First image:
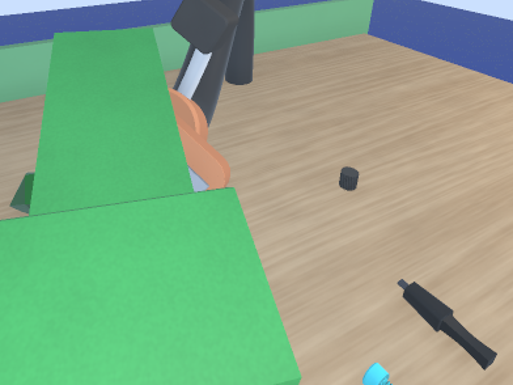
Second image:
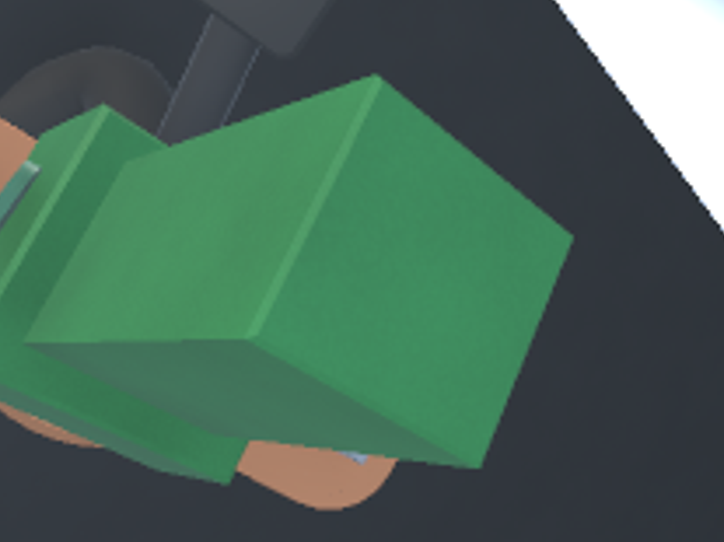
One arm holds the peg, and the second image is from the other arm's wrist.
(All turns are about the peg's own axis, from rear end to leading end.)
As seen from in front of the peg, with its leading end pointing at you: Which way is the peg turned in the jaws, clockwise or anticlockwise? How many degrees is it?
4° anticlockwise

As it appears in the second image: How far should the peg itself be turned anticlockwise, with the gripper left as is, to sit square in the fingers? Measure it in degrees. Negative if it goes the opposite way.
-4

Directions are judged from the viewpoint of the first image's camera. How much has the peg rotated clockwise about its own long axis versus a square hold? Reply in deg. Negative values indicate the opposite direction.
+4

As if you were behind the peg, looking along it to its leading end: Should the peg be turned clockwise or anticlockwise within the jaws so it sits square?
Anticlockwise
